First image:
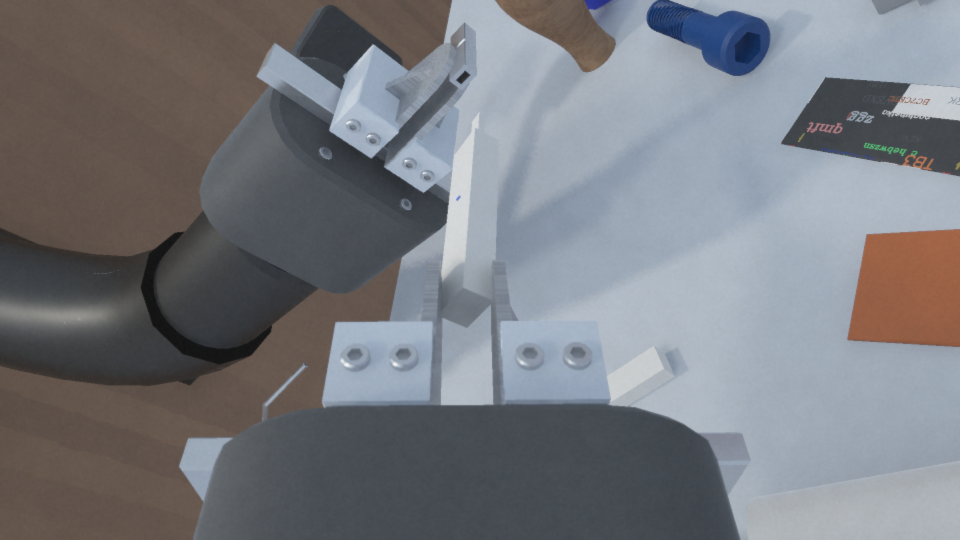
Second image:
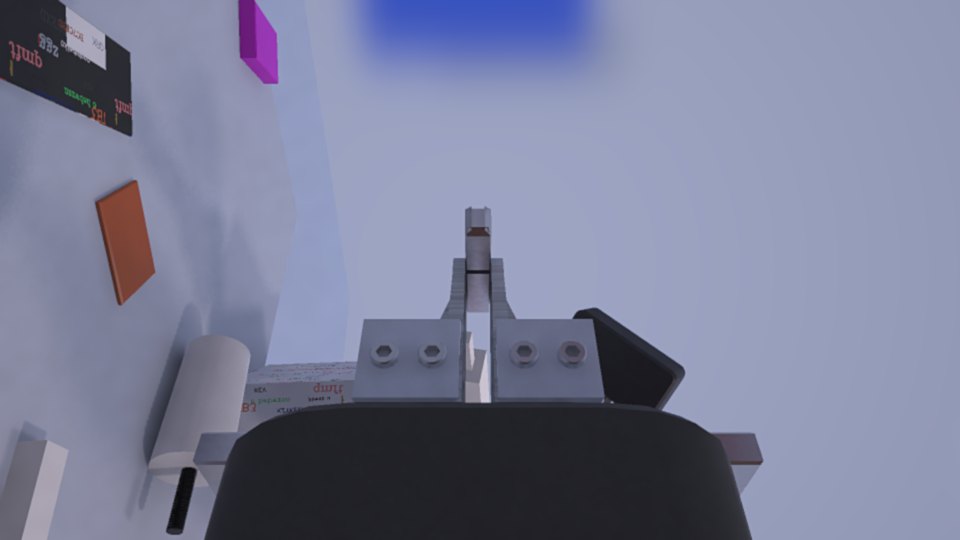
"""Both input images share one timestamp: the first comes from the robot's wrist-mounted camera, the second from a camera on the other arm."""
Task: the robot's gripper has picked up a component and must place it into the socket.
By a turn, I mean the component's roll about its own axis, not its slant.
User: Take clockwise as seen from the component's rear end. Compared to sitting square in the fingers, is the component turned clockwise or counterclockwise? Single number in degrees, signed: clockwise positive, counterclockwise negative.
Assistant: 31
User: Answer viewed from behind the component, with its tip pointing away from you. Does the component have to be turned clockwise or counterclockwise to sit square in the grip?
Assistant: Counterclockwise
